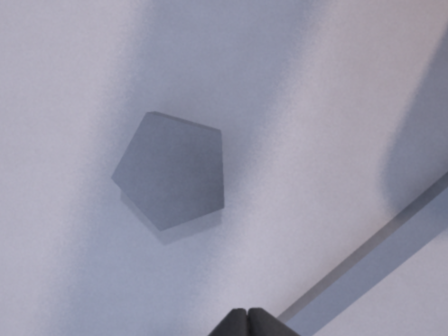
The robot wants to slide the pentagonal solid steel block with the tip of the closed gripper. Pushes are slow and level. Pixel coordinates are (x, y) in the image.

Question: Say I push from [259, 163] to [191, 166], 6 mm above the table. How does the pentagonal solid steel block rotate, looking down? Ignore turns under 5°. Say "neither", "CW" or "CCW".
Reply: neither
